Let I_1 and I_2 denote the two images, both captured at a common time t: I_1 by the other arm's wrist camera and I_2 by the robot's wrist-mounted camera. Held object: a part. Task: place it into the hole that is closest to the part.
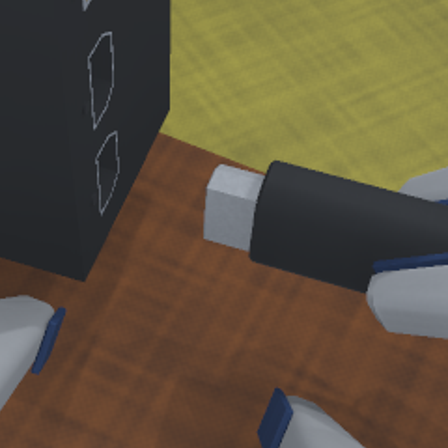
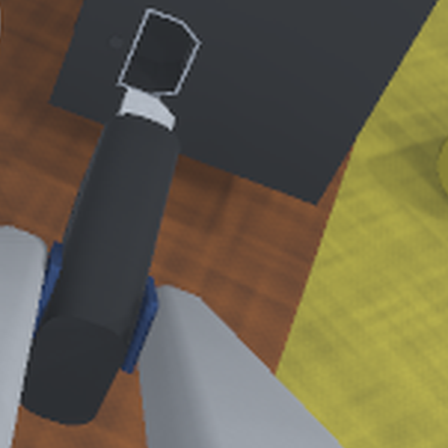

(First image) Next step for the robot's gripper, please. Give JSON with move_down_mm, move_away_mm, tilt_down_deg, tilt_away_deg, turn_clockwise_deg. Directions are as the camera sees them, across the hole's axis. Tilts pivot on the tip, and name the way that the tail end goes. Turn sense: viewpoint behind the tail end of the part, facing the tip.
{"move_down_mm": 0.0, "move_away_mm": 0.0, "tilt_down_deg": 0, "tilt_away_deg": 0, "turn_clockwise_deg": 0}

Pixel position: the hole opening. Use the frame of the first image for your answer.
(108, 169)

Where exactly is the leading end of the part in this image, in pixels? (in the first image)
(211, 197)

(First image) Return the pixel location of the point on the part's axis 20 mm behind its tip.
(331, 230)

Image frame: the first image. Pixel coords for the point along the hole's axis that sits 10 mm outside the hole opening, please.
(165, 185)

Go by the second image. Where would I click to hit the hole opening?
(160, 57)

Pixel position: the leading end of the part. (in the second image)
(139, 131)

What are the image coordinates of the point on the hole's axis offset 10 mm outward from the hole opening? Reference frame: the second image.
(149, 97)

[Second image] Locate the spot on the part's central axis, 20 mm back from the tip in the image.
(111, 227)

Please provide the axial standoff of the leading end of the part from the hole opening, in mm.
18

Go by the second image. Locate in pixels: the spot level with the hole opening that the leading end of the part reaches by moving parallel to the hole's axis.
(160, 57)

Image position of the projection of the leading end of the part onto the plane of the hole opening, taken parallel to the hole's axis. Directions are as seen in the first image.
(108, 169)
